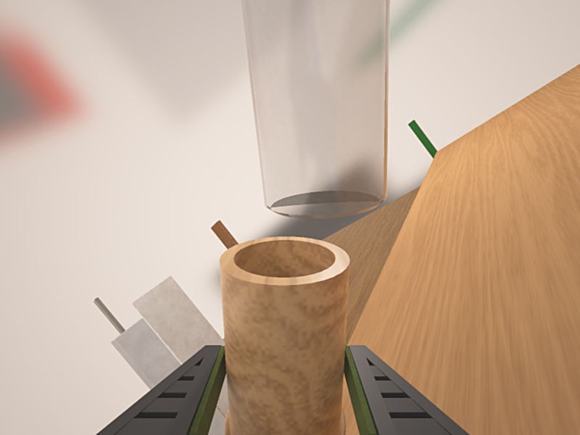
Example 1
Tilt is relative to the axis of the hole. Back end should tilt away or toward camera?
away

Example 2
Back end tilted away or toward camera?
toward

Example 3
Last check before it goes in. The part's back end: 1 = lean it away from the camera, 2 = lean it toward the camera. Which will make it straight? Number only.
1

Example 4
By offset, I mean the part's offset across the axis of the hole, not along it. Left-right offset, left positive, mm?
-9 mm

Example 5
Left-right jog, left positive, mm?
9 mm

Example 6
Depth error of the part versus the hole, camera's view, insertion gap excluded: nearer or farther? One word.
nearer

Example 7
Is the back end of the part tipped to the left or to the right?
left

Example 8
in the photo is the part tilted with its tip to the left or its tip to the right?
right

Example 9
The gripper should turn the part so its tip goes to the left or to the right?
So the tip goes to the left.
